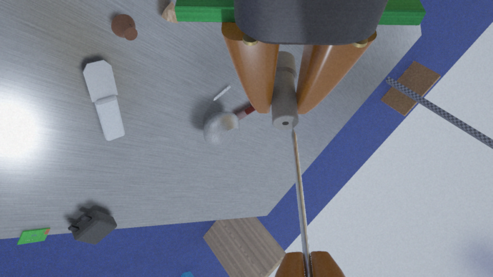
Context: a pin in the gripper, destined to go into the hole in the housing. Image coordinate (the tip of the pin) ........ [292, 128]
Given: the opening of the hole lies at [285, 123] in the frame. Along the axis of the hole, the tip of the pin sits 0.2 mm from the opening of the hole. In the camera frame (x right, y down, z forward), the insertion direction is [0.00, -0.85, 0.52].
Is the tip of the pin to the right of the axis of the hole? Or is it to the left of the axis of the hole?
right
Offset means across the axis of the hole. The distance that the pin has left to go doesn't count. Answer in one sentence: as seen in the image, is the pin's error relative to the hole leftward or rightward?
Its error is rightward.
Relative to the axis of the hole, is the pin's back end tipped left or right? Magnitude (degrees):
right, 1 degree
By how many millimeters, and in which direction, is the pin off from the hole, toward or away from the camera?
5 mm away from the camera
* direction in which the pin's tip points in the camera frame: [-0.01, -0.84, 0.54]
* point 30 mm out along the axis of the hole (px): [290, 184]
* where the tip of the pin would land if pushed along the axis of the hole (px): [292, 128]
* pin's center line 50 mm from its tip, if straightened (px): [303, 236]
